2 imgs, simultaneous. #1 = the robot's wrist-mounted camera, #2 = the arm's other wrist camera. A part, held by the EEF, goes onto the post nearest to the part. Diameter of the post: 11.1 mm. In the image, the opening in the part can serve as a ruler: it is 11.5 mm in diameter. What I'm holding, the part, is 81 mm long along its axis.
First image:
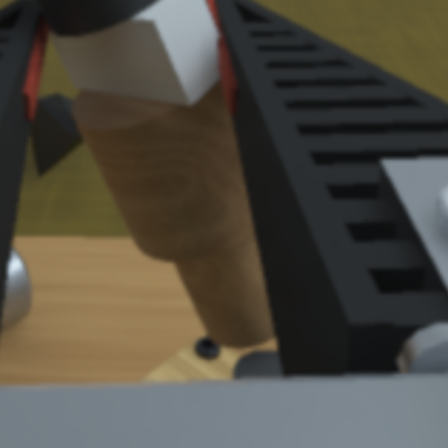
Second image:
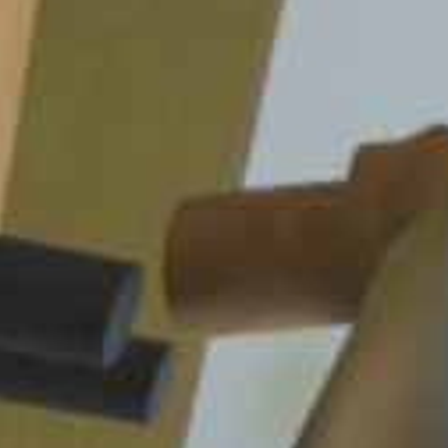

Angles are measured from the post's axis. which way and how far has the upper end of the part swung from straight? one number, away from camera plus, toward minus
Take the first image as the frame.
-6°
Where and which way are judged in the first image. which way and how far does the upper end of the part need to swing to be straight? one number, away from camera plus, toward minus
+6°
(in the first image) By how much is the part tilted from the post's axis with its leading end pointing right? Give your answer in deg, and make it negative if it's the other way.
+21
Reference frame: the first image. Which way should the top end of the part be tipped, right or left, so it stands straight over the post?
It should be tipped right.
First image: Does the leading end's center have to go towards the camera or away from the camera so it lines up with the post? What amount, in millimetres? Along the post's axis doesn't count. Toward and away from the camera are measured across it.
10.1 mm towards
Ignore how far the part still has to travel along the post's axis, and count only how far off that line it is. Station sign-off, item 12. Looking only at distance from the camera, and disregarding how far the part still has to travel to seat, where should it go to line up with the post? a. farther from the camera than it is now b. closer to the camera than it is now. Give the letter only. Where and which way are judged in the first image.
b
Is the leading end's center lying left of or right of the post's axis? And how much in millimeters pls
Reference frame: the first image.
2.9 mm left
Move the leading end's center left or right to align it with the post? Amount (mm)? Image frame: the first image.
2.9 mm right
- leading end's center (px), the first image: (251, 307)
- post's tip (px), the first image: (269, 375)
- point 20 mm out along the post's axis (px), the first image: (271, 258)
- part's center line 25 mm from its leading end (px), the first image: (195, 183)
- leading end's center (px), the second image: (193, 266)
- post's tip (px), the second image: (124, 314)
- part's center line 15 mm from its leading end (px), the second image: (321, 253)
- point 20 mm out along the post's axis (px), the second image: (312, 351)
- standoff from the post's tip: 3.8 mm
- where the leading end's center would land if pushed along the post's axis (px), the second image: (160, 259)
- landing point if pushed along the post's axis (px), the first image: (251, 327)
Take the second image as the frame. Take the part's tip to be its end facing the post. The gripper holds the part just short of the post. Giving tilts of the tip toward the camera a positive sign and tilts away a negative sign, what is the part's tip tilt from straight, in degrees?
-14°
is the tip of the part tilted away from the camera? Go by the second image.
yes
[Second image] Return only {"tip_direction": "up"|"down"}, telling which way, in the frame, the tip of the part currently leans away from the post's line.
{"tip_direction": "down"}
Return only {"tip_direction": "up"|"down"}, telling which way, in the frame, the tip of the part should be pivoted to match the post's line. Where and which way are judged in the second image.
{"tip_direction": "up"}
